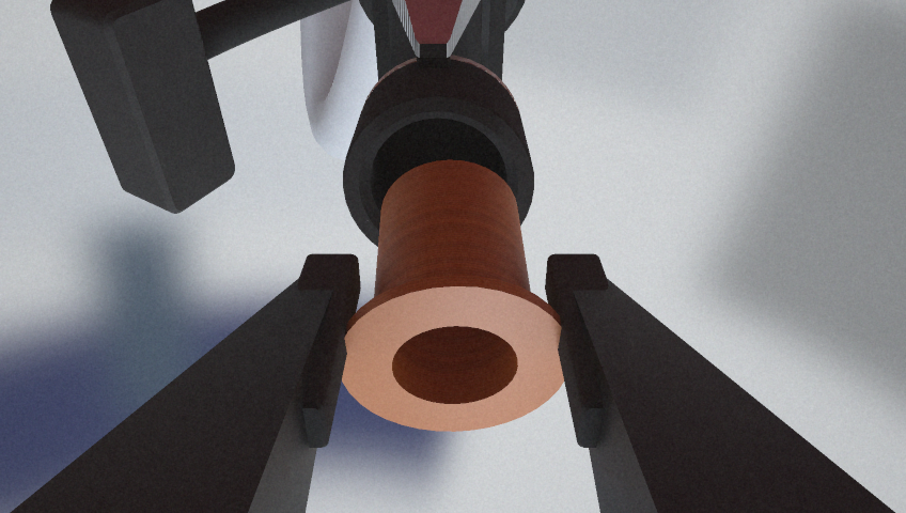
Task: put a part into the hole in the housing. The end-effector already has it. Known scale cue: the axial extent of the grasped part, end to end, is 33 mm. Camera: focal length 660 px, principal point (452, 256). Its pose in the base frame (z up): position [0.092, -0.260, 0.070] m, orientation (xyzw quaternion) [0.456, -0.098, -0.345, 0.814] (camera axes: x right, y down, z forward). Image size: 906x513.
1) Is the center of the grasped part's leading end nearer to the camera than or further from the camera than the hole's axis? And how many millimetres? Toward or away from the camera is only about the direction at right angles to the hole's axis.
1 mm nearer
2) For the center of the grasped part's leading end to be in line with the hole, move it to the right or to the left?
Left
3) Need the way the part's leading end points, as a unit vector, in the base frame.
[-0.69, -0.71, -0.14]
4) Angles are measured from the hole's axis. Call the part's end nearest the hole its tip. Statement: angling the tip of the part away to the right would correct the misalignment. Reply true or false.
true
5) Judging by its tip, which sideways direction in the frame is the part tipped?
Left
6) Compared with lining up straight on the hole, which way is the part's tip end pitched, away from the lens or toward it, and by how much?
Toward the lens, 11°
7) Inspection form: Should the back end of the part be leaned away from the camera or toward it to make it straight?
The back end should be leaned 11° toward the camera.
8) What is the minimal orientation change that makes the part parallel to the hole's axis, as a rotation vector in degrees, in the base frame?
[-8, 7, 3]
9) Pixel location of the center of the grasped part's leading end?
(449, 216)
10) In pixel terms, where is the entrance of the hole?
(438, 188)
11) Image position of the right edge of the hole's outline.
(507, 190)
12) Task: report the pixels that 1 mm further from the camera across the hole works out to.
4.6
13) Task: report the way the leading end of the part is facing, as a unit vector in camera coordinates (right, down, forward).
[-0.03, -0.68, 0.73]
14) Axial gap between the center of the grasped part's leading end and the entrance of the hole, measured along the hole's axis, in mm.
12 mm
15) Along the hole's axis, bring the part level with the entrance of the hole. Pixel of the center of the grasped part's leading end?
(449, 185)
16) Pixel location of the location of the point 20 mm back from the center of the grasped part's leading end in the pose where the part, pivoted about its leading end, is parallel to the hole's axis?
(448, 279)
